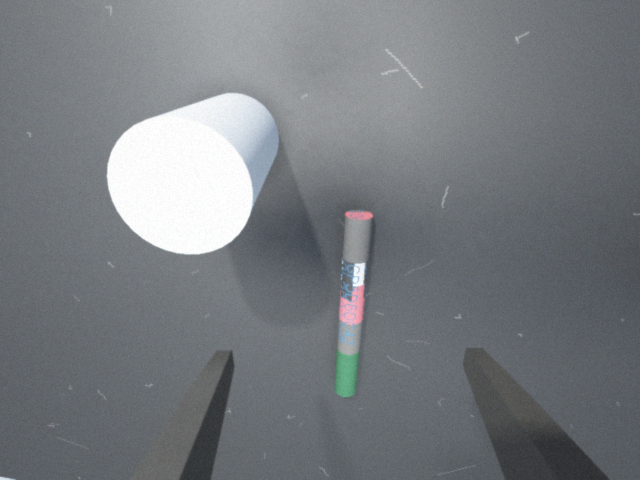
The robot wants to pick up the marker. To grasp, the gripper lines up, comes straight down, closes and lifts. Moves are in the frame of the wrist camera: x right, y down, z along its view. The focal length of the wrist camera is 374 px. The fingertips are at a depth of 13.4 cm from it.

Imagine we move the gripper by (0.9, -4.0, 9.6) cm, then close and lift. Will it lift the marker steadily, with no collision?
Yes

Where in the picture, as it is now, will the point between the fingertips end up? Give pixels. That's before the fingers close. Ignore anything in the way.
(350, 242)

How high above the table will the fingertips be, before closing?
0.7 cm
